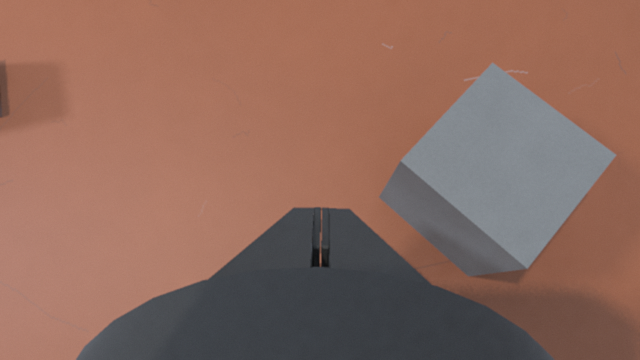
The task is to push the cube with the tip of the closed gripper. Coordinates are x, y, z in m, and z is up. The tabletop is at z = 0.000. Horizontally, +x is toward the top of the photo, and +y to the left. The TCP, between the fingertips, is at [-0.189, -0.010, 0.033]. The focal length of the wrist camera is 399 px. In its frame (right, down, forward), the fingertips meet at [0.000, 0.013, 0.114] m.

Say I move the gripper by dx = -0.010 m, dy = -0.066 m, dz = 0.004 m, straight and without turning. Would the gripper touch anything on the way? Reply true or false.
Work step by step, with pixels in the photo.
Path of the gripper's tip: [321, 224] to [563, 259]
Height above the table: 0.033 m to 0.037 m
After 0.034 m, a finger hits the cube at [474, 226].
Answer: true
